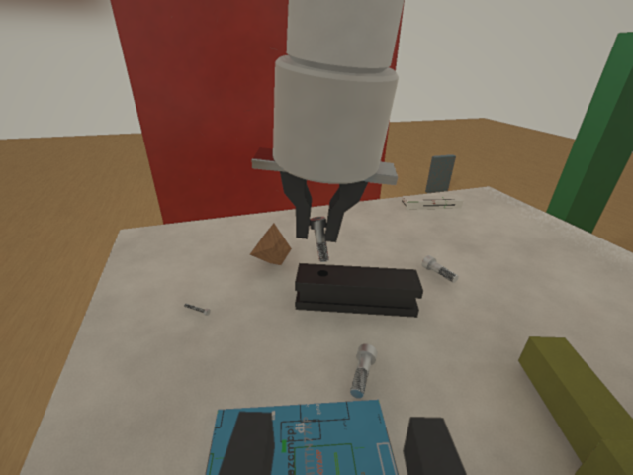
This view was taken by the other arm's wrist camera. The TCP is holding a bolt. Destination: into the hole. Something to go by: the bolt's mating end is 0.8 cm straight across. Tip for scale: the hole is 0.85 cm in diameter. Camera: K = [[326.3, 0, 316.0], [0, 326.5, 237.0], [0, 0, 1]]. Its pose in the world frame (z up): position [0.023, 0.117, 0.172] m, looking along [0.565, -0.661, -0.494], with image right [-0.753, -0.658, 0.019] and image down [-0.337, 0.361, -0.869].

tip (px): (324, 260)
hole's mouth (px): (323, 273)
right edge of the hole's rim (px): (328, 273)
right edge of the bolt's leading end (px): (329, 259)
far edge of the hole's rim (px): (323, 270)
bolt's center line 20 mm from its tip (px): (320, 235)
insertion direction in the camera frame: [-0.02, 0.87, 0.49]
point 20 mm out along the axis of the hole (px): (323, 251)
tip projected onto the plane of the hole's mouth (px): (323, 273)
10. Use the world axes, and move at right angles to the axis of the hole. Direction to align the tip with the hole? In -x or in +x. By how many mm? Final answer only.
+x, 0.5 mm
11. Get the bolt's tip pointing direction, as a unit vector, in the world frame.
[-0.28, 0.05, -0.96]
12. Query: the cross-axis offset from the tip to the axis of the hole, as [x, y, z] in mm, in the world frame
[0.5, 0.4, 0.0]
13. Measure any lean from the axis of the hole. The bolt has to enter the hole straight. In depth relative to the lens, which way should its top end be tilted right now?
Toward the lens
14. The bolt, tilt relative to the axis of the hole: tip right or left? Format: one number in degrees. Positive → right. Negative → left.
11
